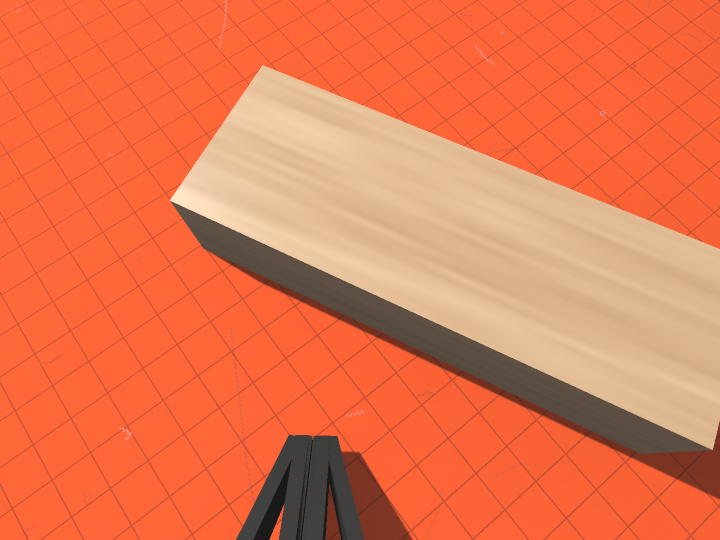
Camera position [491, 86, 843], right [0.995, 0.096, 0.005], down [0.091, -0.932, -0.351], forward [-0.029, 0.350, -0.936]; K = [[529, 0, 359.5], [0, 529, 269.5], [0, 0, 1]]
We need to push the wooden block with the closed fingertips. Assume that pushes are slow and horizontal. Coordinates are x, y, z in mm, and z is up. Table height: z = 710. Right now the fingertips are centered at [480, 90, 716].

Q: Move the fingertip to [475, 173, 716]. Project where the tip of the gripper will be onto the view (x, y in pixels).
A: [331, 134]

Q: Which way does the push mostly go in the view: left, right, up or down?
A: up

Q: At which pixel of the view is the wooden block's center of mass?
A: [447, 255]

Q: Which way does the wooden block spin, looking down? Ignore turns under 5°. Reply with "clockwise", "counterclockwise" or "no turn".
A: clockwise
